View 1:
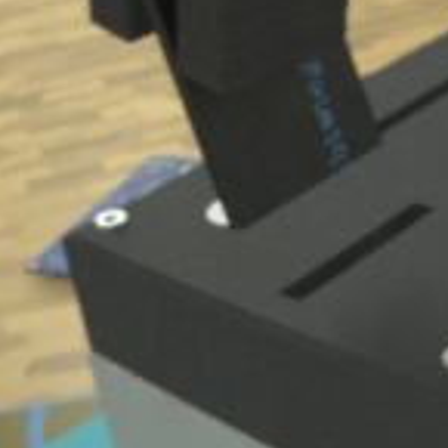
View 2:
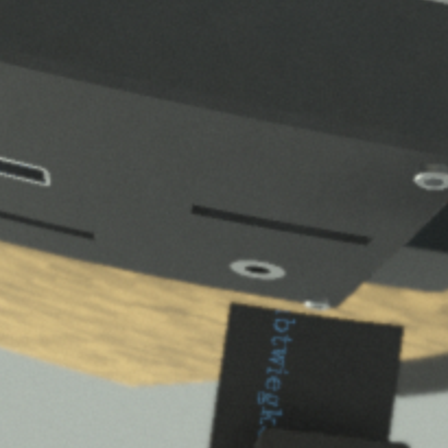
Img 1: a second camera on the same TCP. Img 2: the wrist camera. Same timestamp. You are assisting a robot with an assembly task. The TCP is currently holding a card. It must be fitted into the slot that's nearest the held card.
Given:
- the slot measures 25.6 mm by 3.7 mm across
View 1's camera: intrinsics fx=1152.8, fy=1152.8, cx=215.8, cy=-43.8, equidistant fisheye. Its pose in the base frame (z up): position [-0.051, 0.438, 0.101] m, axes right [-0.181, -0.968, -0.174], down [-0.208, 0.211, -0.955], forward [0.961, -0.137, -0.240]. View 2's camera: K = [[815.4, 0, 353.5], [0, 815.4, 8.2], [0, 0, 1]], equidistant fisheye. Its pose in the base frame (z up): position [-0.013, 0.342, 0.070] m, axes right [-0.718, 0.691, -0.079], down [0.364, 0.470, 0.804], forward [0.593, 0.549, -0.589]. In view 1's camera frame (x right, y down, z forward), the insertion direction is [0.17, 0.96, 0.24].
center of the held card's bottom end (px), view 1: [311, 185]
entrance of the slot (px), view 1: [360, 249]
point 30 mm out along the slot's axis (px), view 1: [326, 21]
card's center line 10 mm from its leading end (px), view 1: [281, 106]
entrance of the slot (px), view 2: [282, 226]
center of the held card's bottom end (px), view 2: [318, 314]
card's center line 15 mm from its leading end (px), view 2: [303, 421]
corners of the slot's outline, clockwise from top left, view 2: [192, 204], [374, 237], [367, 245], [190, 213]
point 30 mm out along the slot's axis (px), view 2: [256, 439]
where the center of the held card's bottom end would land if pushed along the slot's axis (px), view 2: [326, 234]
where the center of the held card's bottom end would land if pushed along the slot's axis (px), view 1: [325, 272]
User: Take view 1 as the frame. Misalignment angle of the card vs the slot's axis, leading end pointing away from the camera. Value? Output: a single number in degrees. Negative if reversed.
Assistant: -11
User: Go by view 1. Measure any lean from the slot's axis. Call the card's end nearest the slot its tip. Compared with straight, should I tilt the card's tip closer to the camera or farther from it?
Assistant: Farther from the camera.
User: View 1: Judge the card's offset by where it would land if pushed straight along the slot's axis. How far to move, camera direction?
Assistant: 4.3 mm away from the camera.
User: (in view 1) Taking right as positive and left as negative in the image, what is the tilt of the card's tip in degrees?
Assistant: 11°
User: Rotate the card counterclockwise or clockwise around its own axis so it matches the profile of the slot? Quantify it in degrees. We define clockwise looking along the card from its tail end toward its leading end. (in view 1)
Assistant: 0°
